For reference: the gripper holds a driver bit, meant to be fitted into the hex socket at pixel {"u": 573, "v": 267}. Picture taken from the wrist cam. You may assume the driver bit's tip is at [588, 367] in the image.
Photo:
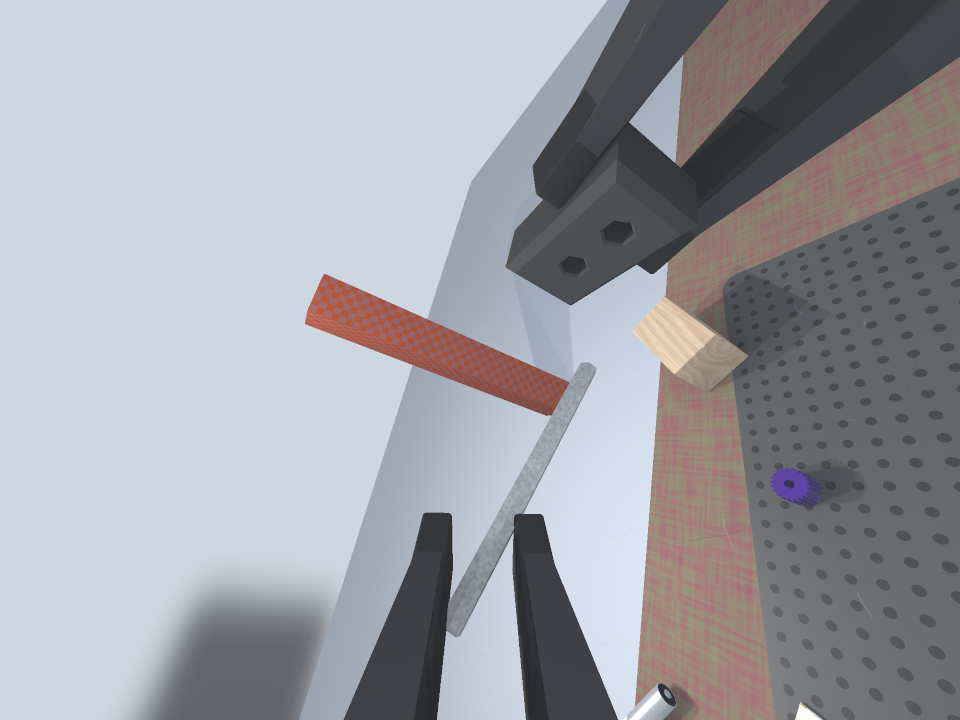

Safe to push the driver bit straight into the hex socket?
No. Tilt the driver bit's rear end 18 degrees to the right and 7 degrees further from the camera, pivoting on its tip. Twist it 21 degrees anticlockwise, as seen from its rear end. Move the driver bit 6.7 mm to the left and 30.1 mm nearer to the camera. Then push it straight in.

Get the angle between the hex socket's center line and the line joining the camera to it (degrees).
47

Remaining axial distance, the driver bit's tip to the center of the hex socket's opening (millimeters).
10.6 mm

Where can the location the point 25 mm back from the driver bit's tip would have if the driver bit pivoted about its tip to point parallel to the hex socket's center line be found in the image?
[580, 450]

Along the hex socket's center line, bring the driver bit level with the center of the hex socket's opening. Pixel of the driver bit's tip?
[591, 337]
